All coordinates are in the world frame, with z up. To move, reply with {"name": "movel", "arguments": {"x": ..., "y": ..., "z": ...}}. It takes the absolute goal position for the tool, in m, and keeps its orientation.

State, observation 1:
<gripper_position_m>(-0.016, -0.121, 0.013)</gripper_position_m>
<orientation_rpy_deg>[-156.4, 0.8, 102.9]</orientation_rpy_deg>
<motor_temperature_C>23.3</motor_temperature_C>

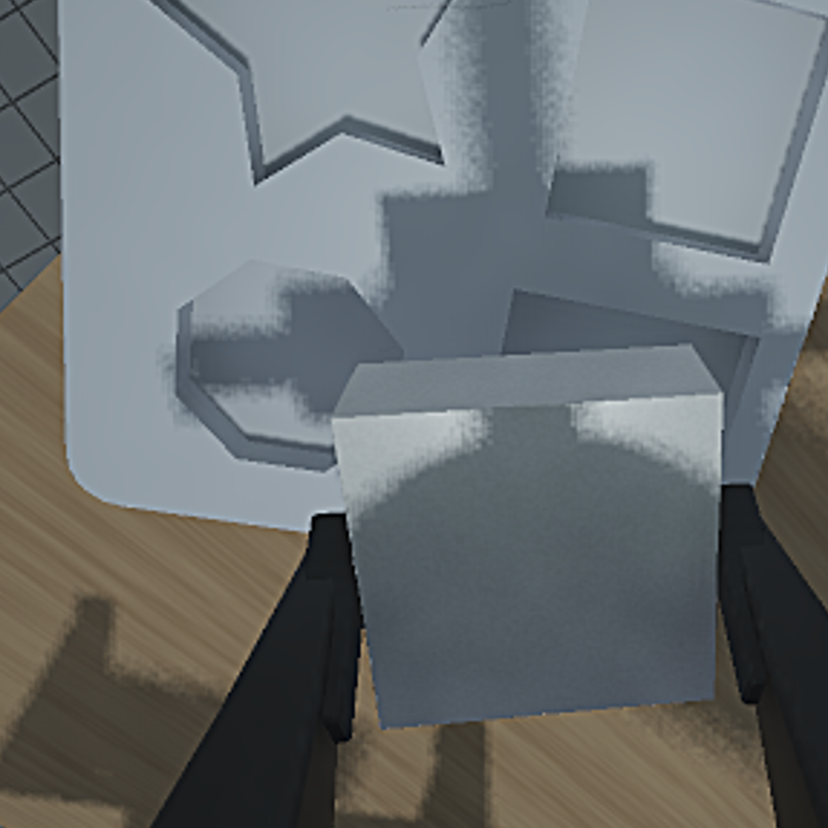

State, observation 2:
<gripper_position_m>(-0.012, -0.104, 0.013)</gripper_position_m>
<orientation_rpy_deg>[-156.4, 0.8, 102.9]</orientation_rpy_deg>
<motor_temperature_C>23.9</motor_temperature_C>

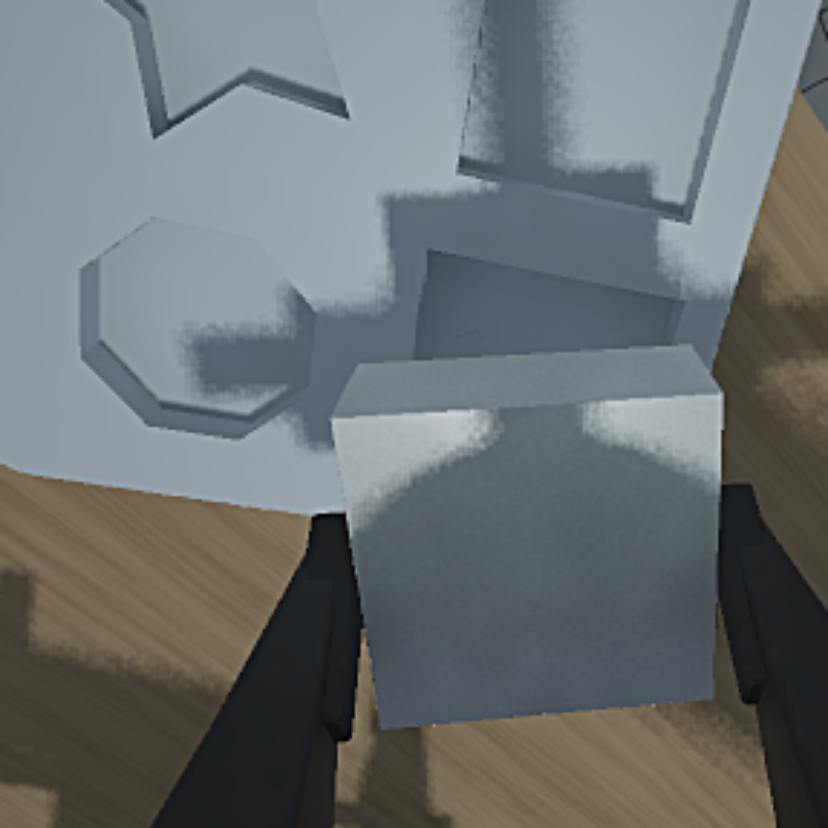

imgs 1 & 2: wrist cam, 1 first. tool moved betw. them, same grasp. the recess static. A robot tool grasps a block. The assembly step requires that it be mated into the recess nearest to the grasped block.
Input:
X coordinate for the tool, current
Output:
-0.012 m
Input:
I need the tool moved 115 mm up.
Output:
{"name": "movel", "arguments": {"x": -0.012, "y": -0.104, "z": 0.128}}
